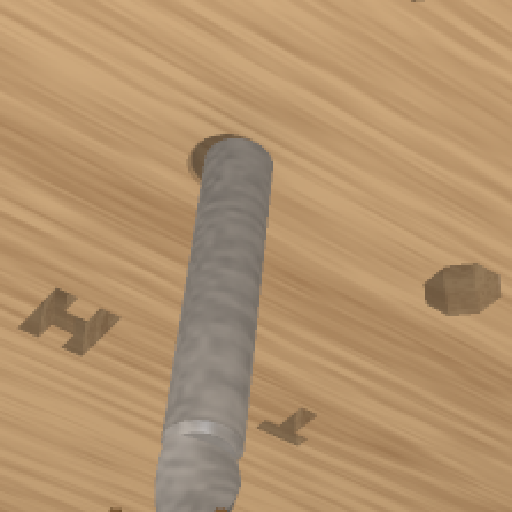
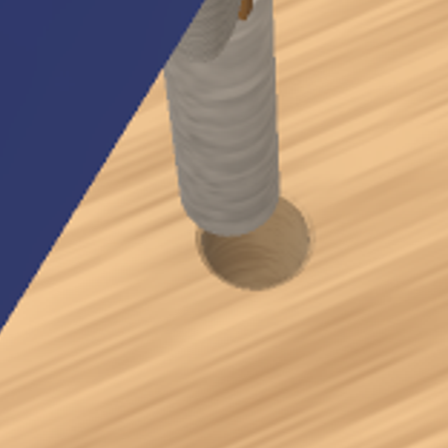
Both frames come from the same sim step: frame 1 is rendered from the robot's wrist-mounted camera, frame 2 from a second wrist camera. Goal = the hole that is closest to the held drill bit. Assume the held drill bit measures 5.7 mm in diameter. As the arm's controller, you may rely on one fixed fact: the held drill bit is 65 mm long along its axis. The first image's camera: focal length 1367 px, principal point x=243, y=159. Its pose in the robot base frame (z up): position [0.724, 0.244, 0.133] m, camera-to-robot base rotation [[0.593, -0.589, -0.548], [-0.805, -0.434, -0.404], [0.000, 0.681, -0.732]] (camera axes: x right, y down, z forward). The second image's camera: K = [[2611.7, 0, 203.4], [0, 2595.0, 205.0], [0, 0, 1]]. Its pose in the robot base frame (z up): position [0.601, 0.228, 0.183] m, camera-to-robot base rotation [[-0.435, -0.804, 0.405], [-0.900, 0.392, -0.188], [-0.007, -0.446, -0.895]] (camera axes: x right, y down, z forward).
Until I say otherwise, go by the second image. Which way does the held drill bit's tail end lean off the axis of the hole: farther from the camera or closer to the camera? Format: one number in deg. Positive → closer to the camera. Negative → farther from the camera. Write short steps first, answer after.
Leading end at x=230, y=193
10 mm back along its center line: x=224, y=123
If it were straight, that would be at x=230, y=110
The difference has a component of 13.1 px closer to the camera
At about 16.31 px/mm, that's 13.1 / 16.31 = 0.8 mm
Its tail end leans asin(0.8 / 10) = 5° that way, so its leading end points farther from the camera
=> 5
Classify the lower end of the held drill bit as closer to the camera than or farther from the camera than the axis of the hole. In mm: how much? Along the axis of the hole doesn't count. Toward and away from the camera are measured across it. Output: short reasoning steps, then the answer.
The second image: leading end at x=230, y=193, hole at x=255, y=236
The first image: leading end at x=239, y=158, hole at x=227, y=164
Let g be the gap along the axis, d the offset away from the second image's camera, and s the offset to the right in the second image
s ≈ -1.5 mm
In the second image it looks 2.4 mm out along the axis: 0.44 g + 0.9 d + 0.01 s = 2.4
In the first image it looks -0.4 mm out along the axis: 0.68 g - 0.34 d + 0.65 s = -0.4
Solving: g = 1.8 mm, d = 1.8 mm
=> 1.8 mm farther
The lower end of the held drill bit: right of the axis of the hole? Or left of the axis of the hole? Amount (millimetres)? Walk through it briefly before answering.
Leading end at x=230, y=193, hole at x=255, y=236
Gap along the axis ≈ 1.7 mm
Pushed straight in, it lands at x=230, y=206
Its miss has a component of 25.8 px left
Scale that way ≈ 17.39 px/mm
Offset = 25.8 / 17.39 = 1.5 mm
=> 1.5 mm left
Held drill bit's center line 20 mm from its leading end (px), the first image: x=215, y=347
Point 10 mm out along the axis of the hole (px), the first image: x=226, y=249
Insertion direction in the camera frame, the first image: [0.00, -0.68, 0.73]
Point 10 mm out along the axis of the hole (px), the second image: x=257, y=156
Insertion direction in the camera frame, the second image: [0.01, 0.45, 0.89]
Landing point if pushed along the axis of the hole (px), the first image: x=239, y=145
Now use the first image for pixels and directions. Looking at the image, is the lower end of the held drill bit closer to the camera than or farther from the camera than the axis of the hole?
Closer
